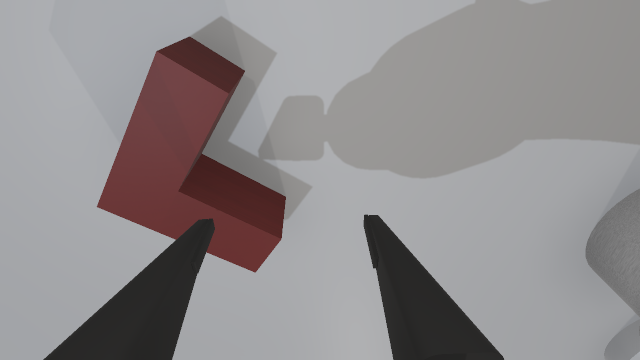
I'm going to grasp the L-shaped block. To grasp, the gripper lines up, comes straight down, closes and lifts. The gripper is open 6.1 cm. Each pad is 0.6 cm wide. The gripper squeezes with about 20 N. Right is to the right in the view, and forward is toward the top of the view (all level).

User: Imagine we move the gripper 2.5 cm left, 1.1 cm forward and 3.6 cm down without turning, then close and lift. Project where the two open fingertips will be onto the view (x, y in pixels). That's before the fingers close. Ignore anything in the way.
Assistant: [176, 158] and [303, 155]

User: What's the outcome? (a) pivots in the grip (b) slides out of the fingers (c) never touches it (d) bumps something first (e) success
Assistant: d

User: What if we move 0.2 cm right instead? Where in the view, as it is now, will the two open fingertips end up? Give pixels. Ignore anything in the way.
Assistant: [218, 223] and [367, 219]

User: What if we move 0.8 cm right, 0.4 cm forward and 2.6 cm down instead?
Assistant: [243, 181] and [373, 178]

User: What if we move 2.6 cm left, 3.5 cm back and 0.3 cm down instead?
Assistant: [173, 280] and [303, 276]
